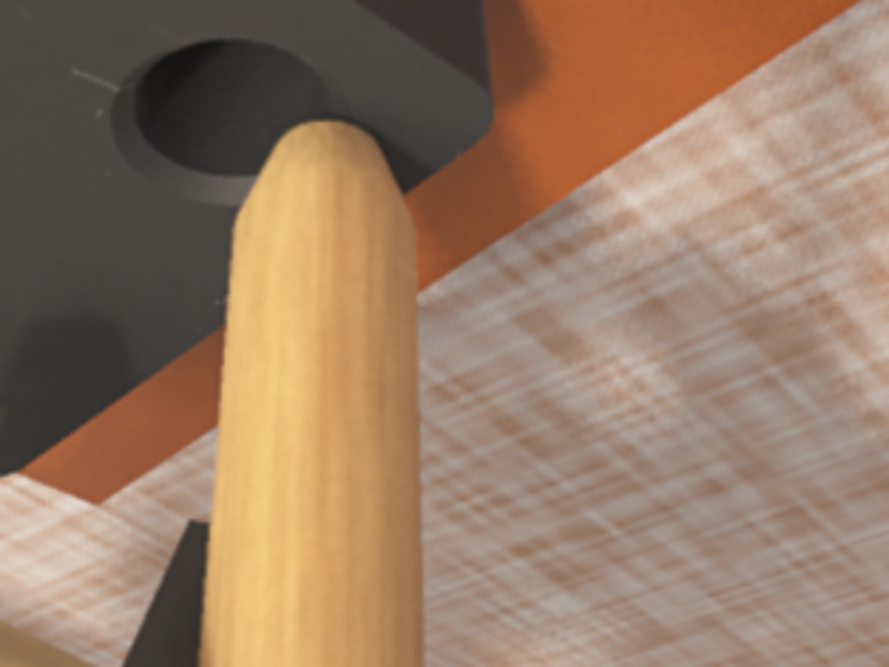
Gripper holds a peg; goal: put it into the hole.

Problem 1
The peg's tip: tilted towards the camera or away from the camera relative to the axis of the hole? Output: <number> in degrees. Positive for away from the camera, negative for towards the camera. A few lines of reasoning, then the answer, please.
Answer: Tip at [327, 160]
30 mm back along its center line: [318, 458]
If it were straight, that would be at [330, 471]
The difference has a component of 11.8 px towards the camera
At about 7.43 px/mm, that's 11.8 / 7.43 = 1.6 mm
Its rear end leans asin(1.6 / 30) = 3° that way, so its tip points away from the camera
Answer: 3

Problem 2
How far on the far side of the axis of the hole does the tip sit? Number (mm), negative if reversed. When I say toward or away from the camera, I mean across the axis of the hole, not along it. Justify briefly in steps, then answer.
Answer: Tip at [327, 160], hole at [232, 126]
Gap along the axis ≈ 2.2 mm
Pushed straight in, it lands at [327, 141]
Its miss has a component of 13.7 px away from the camera
Scale that way ≈ 8.21 px/mm
Offset = 13.7 / 8.21 = 1.7 mm
Answer: 1.7

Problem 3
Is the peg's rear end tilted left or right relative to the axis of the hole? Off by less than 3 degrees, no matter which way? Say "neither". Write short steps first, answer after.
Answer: Tip at [327, 160]
30 mm back along its center line: [318, 458]
If it were straight, that would be at [330, 471]
The difference has a component of 12.9 px left
At about 14.04 px/mm, that's 12.9 / 14.04 = 0.9 mm
Its rear end leans asin(0.9 / 30) = 2° that way, so its tip points right
Answer: neither

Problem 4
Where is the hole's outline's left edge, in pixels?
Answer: [131, 124]

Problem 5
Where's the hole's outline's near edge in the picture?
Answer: [230, 53]

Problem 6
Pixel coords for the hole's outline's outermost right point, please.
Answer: [332, 127]

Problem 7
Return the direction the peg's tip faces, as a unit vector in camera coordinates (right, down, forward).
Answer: [0.03, -0.74, 0.67]

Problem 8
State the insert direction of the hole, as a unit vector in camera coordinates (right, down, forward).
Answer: [0.00, -0.78, 0.63]

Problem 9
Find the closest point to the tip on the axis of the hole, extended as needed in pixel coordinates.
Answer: [231, 145]
